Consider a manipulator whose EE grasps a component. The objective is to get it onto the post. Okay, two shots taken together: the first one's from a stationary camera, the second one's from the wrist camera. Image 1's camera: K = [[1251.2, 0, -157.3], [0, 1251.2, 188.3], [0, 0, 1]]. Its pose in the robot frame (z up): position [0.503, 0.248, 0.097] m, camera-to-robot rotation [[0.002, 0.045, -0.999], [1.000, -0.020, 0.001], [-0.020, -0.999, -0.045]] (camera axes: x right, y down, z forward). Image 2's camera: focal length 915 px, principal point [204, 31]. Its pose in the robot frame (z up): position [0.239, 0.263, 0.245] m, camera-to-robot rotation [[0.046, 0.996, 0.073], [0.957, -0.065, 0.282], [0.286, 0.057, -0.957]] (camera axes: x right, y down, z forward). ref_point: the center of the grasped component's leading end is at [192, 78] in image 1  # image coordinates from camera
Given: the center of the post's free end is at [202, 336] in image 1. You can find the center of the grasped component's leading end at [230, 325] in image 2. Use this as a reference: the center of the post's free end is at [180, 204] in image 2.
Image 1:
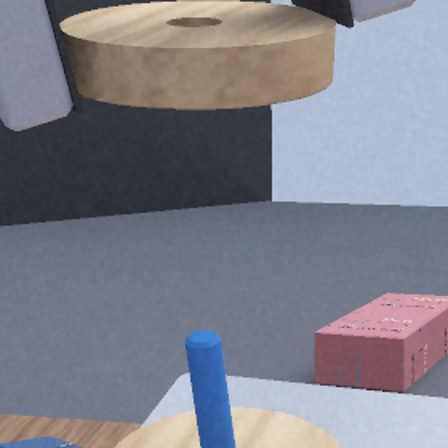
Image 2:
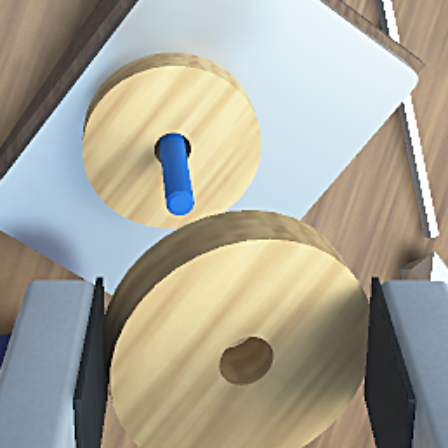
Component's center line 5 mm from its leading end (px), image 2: [238, 344]
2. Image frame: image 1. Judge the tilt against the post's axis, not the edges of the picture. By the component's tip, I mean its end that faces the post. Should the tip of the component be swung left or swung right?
It should be swung right.
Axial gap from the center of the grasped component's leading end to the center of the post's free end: 44.7 mm
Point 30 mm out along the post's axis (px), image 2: [192, 288]
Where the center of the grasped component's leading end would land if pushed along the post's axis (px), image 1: [226, 324]
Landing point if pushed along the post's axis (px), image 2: [204, 192]
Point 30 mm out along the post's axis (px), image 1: [178, 173]
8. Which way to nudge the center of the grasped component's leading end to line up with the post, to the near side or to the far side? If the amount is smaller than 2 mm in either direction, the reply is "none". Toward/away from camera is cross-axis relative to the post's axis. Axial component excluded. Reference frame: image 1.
Near side
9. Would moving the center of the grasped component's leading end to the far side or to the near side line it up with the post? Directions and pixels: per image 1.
Near side
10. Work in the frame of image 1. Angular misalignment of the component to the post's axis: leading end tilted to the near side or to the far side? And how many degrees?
Near side, 3°
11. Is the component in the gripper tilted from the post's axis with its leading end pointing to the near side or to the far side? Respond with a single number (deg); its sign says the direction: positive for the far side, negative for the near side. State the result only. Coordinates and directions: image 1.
-3
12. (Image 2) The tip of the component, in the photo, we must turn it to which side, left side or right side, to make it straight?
right
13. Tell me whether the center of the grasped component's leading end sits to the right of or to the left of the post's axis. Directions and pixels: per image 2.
Right
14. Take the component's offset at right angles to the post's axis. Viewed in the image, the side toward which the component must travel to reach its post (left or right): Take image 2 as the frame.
Left
